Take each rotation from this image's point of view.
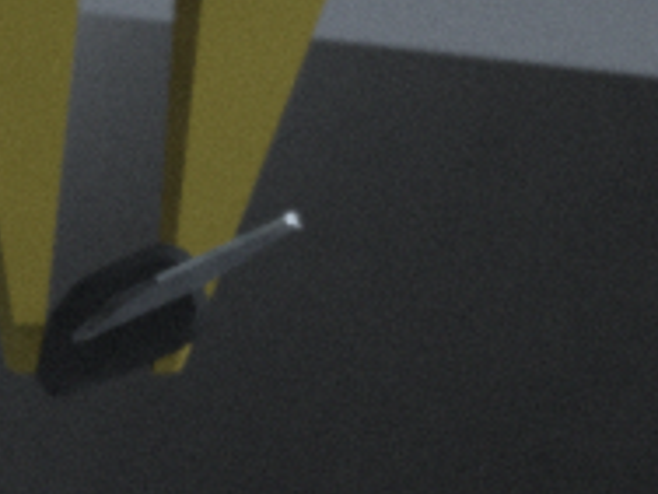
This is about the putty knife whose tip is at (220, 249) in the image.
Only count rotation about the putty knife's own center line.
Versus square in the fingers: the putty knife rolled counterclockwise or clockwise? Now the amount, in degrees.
counterclockwise, 26°
